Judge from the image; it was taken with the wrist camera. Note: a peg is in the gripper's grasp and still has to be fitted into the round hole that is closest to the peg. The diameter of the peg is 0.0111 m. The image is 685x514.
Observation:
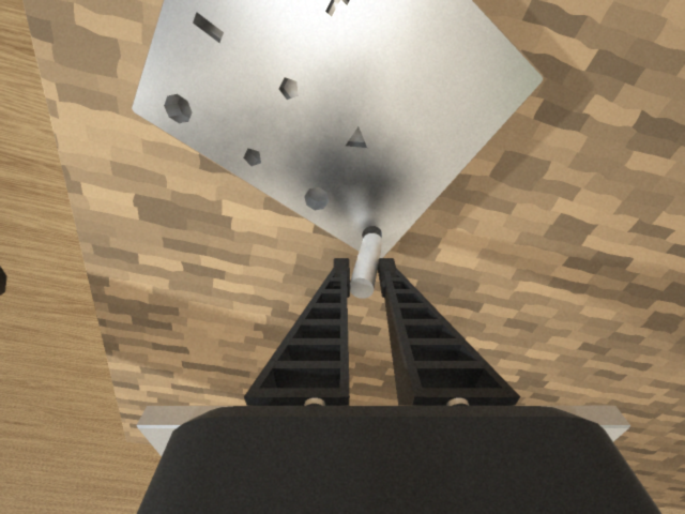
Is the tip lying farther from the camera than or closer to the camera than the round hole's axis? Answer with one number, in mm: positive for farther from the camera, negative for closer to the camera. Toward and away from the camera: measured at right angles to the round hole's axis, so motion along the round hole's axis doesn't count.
-0.6
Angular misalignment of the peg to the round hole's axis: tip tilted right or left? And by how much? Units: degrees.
right, 11 deg
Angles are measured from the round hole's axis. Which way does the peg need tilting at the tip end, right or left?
Left
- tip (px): [372, 242]
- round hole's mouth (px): [372, 235]
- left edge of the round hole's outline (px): [362, 236]
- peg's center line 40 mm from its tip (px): [362, 284]
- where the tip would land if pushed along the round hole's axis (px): [371, 234]
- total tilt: 12 deg
